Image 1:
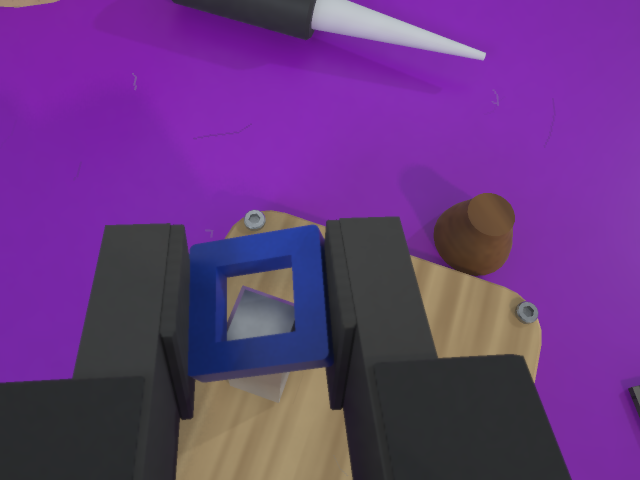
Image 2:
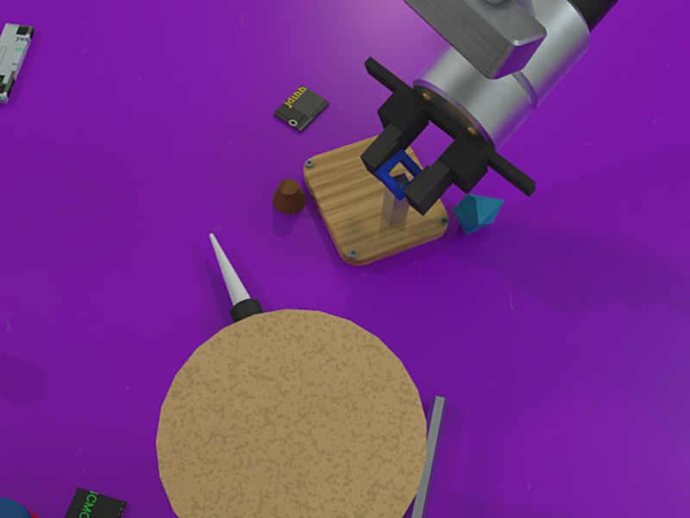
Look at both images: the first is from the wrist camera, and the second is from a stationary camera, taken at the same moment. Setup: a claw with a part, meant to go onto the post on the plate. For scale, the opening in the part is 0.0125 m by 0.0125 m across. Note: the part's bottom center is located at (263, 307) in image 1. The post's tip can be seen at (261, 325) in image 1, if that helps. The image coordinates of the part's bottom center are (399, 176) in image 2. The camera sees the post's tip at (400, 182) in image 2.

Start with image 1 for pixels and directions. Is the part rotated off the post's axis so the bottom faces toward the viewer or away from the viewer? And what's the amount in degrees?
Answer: toward, 3 deg
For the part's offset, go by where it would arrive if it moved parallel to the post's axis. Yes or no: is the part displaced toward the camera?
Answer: No
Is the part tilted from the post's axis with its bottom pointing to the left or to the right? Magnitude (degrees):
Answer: right, 17 deg
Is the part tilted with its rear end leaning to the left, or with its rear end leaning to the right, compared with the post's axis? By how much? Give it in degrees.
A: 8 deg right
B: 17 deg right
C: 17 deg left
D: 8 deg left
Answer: C
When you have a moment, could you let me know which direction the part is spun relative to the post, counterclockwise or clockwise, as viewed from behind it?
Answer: Counterclockwise
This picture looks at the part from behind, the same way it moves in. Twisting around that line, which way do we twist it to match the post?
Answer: Clockwise.
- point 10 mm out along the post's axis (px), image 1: (260, 307)
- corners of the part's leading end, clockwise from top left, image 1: (201, 256), (324, 236), (335, 366), (198, 383)
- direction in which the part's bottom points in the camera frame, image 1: [0.22, 0.42, 0.88]
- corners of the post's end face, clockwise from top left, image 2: (388, 178), (404, 173), (411, 186), (396, 191)
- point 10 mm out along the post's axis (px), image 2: (402, 172)
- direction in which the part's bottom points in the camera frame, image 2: [-0.22, 0.23, 0.95]
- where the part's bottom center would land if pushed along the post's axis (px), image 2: (398, 182)
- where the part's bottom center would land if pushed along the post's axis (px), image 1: (264, 319)
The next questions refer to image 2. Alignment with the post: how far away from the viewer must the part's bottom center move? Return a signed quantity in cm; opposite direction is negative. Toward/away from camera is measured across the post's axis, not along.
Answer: +0.05
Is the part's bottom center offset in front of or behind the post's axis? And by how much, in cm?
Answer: in front, 0.05 cm
